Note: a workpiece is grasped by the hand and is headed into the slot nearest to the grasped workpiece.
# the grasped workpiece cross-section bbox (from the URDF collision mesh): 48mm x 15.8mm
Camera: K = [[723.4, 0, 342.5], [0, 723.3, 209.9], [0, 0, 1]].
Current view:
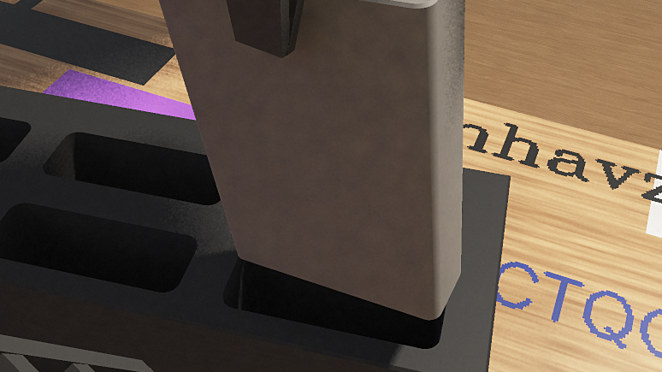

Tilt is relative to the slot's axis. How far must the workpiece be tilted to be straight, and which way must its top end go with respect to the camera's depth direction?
2 degrees, top end toward the camera
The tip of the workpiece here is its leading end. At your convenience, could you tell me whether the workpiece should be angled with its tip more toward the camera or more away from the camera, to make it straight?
Away
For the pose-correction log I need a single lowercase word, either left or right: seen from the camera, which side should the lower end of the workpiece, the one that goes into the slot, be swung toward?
left
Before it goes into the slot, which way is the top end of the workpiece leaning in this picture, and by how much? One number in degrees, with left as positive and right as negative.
7°
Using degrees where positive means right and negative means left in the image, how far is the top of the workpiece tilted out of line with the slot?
-7°
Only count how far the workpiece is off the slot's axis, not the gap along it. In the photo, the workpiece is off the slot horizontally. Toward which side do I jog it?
The left side
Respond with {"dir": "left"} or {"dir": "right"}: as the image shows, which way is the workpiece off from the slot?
{"dir": "right"}
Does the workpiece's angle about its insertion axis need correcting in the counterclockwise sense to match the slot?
Yes.
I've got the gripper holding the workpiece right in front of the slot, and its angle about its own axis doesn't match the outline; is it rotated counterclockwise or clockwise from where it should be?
It's rotated 13° clockwise from where it should be.
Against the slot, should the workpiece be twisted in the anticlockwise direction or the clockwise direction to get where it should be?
anticlockwise
